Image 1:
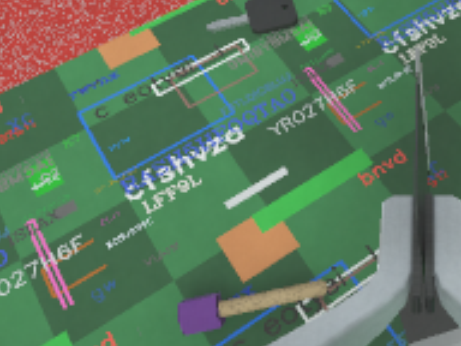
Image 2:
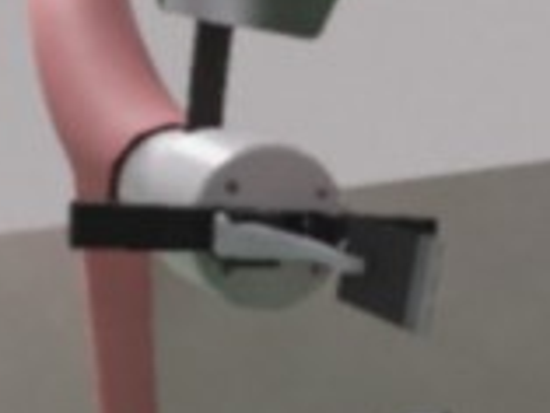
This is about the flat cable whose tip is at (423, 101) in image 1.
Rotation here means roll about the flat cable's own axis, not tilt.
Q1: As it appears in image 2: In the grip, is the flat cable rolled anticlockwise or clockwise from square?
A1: clockwise
